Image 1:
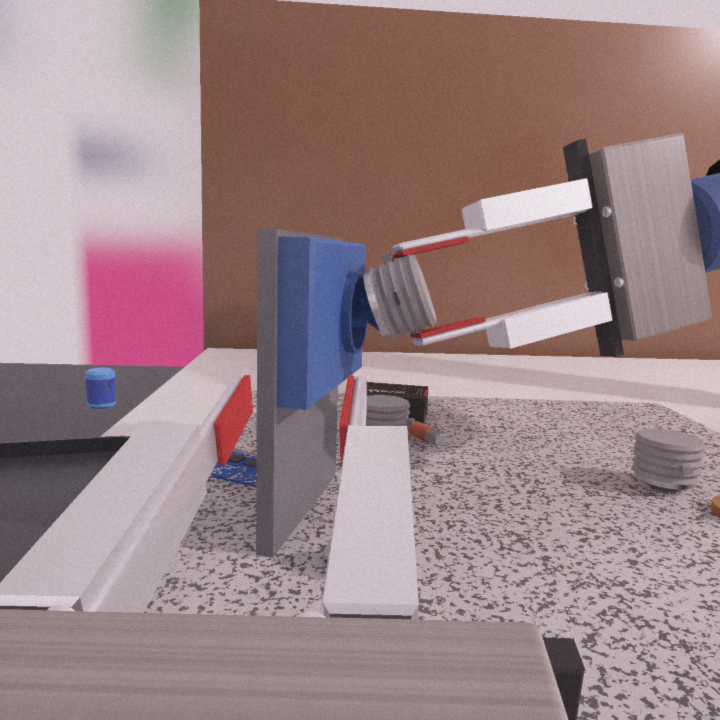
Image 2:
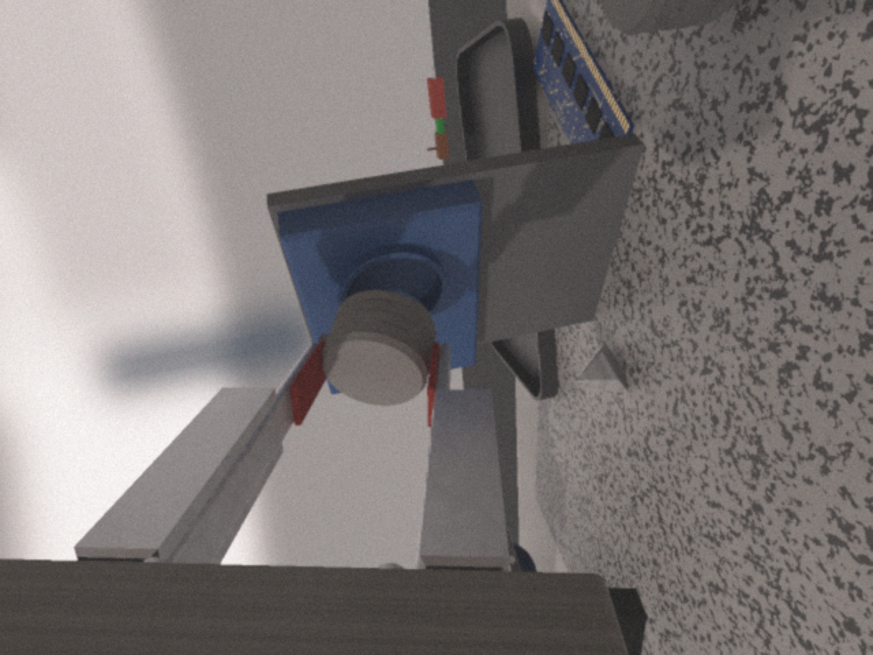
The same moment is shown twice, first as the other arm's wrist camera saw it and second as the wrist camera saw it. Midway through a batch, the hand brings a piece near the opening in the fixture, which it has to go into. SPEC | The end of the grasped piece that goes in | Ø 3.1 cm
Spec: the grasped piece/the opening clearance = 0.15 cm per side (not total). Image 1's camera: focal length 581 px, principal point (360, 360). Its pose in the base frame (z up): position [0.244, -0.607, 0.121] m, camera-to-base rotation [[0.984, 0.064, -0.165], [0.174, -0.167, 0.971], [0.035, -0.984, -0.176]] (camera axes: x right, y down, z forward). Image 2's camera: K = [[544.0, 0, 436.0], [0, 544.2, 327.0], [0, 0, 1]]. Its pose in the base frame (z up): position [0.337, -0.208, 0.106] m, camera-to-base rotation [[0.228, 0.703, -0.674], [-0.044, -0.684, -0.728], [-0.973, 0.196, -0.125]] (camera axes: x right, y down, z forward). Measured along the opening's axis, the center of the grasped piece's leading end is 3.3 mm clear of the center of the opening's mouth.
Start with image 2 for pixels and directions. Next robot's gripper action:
Swing the piece's back end 21° to the right and 6° further from the camera, pivoting on its leading end. Move the piece 2.7 mm to the right and 4.0 mm nearer to the camera. Then guide it straight in.
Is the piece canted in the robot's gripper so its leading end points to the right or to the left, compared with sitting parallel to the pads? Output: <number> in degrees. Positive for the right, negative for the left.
6
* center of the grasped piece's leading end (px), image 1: (365, 309)
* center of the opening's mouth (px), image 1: (360, 313)
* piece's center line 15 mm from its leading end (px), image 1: (395, 298)
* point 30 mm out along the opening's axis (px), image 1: (423, 316)
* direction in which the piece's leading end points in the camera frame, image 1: [-0.93, 0.30, 0.20]
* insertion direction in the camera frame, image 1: [-0.97, -0.07, 0.22]
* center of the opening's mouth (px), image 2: (395, 295)
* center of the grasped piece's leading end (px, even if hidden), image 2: (391, 311)
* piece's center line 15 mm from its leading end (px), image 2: (382, 342)
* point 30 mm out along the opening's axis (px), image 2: (412, 362)
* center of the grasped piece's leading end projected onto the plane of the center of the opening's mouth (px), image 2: (389, 304)
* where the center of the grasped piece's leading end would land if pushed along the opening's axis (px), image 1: (358, 308)
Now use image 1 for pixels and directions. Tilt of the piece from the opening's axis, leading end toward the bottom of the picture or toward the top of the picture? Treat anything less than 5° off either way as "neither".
down
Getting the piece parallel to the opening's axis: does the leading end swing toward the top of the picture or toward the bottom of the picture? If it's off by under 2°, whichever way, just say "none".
up
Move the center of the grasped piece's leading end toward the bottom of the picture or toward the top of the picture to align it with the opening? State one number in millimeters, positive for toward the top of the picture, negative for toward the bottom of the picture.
-2.0
